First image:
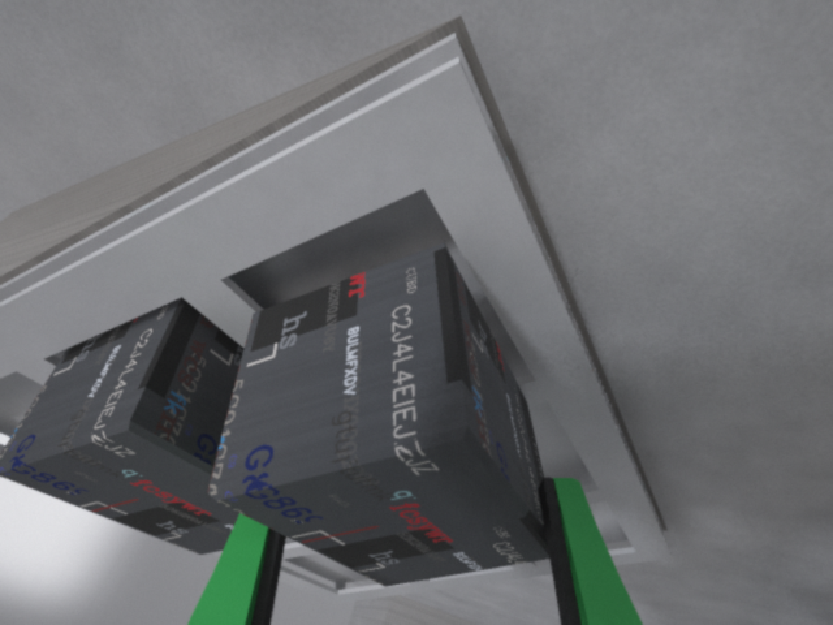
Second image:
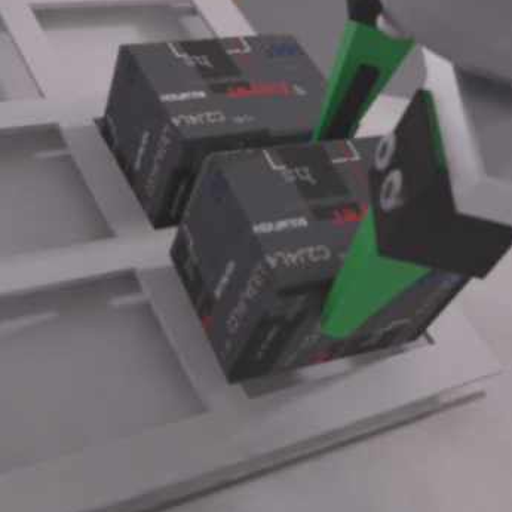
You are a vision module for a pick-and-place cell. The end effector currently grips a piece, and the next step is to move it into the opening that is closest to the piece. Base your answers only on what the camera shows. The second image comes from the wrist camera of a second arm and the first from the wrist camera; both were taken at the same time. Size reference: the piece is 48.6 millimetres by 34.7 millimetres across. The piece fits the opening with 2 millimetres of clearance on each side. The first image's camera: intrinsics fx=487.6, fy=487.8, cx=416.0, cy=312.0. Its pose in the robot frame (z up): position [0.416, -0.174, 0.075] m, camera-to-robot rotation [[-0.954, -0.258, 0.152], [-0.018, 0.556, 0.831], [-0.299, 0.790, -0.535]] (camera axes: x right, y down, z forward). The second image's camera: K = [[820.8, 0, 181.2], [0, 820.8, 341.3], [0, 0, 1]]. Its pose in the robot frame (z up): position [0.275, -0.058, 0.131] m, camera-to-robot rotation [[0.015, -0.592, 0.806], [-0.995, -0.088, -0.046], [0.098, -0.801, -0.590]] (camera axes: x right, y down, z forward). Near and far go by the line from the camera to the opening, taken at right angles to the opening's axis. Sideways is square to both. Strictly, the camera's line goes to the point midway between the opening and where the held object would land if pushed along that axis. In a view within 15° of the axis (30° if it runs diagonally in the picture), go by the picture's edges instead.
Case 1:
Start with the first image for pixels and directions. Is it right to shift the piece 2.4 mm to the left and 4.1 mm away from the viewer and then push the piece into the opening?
No. That move goes the wrong way. Swing the piece's rear end 3 deg to the left, pivoting on its leading end. Turn it 3 deg anticlockwise, as seen from its rear end. Move the piece 2.4 mm to the left and 4.1 mm toward the viewer. Then guide it straight in.
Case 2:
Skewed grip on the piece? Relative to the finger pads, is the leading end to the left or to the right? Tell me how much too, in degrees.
left, 3 deg
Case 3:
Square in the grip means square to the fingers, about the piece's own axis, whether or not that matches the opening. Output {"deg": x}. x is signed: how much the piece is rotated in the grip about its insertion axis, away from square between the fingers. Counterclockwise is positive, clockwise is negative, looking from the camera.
{"deg": 26}
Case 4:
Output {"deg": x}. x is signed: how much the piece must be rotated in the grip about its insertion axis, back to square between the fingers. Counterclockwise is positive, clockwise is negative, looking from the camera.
{"deg": -26}
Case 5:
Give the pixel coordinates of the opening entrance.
(395, 335)
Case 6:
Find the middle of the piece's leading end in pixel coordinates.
(407, 359)
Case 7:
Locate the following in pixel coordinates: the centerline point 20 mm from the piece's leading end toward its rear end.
(410, 455)
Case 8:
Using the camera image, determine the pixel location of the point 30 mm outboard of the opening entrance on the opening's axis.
(388, 489)
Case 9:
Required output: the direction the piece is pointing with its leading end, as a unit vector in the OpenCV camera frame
[-0.04, -0.73, 0.68]
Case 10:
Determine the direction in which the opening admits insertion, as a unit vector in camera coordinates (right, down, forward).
[0.00, -0.73, 0.69]
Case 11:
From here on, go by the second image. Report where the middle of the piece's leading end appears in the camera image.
(292, 299)
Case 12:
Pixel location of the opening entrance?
(305, 302)
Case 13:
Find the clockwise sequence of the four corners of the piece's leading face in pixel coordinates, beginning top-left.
(172, 258), (344, 230), (409, 340), (229, 382)
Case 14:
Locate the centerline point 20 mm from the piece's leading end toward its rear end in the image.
(326, 244)
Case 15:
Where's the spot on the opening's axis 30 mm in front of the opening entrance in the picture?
(360, 211)
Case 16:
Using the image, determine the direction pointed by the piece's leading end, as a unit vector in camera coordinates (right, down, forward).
[-0.25, 0.53, 0.81]
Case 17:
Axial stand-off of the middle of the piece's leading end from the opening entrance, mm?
2.3 mm
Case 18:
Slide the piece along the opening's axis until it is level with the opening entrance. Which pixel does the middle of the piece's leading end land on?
(288, 306)
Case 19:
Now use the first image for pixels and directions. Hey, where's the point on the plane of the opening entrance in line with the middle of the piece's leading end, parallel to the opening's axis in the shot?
(407, 349)
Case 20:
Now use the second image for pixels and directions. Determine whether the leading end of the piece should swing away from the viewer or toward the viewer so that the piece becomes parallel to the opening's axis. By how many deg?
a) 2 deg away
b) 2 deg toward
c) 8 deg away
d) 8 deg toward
b
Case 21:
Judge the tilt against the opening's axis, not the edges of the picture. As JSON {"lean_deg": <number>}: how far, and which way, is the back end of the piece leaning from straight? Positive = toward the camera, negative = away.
{"lean_deg": 2}
